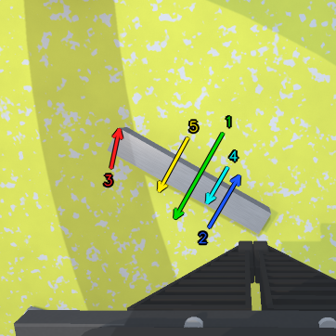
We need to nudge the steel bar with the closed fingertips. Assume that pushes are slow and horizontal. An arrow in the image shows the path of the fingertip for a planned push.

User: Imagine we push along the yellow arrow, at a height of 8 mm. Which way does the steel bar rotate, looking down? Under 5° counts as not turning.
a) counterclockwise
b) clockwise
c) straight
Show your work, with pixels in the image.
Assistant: The push goes from [187, 138] to [159, 190].
In the image, it goes mostly down.
The center of mass is at [192, 180].
The push's line passes left of the center of mass.
Pushing down, left of the center of mass, turns it counterclockwise.
Answer: a
